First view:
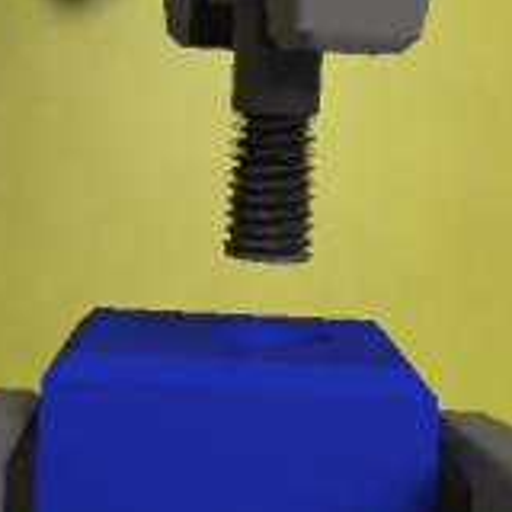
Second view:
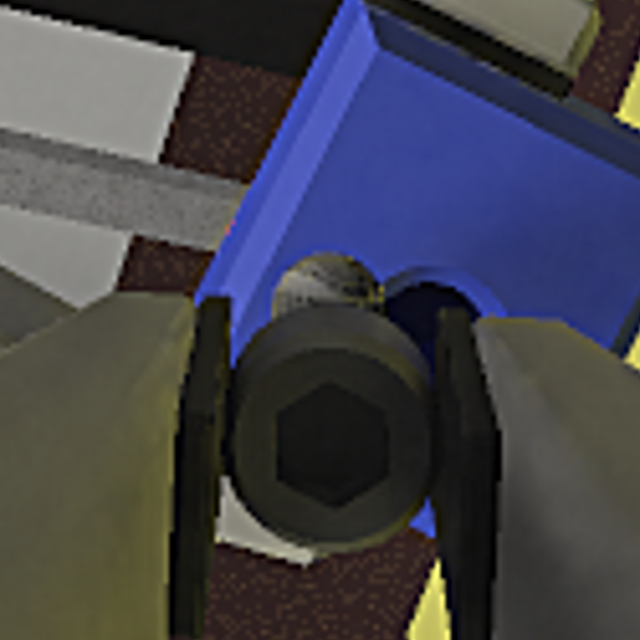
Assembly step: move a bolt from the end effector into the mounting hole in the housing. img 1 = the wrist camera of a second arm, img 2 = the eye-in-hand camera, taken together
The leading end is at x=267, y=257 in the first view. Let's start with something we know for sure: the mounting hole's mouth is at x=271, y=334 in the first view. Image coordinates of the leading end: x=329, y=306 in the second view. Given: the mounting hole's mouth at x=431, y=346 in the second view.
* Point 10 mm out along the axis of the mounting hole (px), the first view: x=274, y=227
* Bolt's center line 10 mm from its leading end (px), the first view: x=273, y=142
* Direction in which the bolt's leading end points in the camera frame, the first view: [-0.05, 1.00, 0.00]
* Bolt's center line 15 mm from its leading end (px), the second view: x=330, y=373
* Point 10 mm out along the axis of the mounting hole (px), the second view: x=446, y=389
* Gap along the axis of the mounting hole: 8 mm
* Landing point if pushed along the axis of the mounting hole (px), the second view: x=324, y=276
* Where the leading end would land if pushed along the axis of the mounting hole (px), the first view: x=264, y=352

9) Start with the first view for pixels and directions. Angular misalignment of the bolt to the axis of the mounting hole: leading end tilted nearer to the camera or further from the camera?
Further

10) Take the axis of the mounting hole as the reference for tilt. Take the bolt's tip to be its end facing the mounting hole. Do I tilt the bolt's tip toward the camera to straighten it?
Yes.

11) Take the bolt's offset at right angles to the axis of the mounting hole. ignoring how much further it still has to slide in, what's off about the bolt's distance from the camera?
it's too close

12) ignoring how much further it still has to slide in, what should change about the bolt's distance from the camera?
make it farther

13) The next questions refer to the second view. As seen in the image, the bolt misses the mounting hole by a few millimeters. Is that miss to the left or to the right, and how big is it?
To the left, 6 mm

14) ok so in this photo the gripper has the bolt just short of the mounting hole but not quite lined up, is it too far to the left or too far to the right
too far to the left
